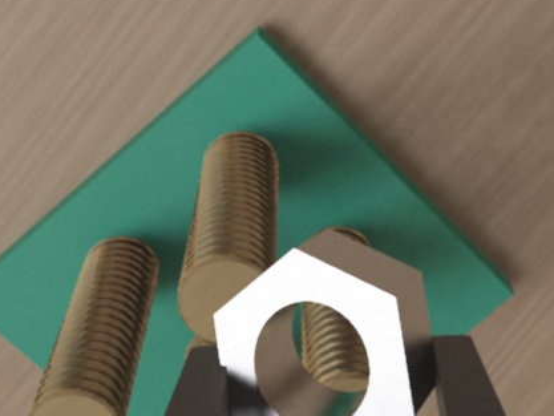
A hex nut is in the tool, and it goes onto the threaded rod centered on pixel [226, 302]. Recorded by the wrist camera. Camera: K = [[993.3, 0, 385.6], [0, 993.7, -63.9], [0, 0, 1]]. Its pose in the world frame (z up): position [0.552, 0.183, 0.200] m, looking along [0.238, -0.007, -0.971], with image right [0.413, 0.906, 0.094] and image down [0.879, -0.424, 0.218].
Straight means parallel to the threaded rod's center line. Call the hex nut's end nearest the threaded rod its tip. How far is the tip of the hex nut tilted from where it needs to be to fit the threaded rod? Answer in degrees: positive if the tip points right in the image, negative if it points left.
+22°
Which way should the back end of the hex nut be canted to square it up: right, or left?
It should be canted right.
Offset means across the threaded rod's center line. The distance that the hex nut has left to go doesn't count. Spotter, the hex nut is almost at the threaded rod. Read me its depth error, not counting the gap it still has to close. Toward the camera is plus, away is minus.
+6 mm
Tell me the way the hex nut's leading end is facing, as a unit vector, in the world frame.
[0.41, 0.22, -0.88]
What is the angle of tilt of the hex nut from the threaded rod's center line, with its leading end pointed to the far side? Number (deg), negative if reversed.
17
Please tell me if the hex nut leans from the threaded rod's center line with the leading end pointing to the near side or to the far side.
far side
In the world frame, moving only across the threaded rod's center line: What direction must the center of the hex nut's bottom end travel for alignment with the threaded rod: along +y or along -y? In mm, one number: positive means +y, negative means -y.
-19
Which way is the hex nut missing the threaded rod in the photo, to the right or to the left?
It's missing it to the right.
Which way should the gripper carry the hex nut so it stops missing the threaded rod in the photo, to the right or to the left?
It should carry it to the left.
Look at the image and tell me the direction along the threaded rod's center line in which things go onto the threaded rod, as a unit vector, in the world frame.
[0.00, 0.00, -1.00]
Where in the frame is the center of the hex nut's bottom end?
(344,332)
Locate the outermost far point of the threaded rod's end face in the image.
(226,342)
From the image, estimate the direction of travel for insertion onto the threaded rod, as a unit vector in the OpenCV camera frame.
[-0.09, -0.22, 0.97]
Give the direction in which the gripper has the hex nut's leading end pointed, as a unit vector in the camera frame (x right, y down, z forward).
[0.29, 0.07, 0.96]
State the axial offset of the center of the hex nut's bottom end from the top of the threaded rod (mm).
18 mm
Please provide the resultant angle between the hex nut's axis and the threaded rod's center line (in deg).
28 degrees
